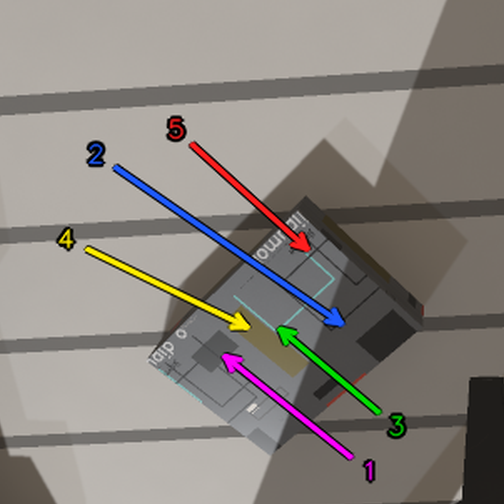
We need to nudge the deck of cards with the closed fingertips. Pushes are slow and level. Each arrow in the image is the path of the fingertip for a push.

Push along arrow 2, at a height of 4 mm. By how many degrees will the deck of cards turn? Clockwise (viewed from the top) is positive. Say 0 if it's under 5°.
45
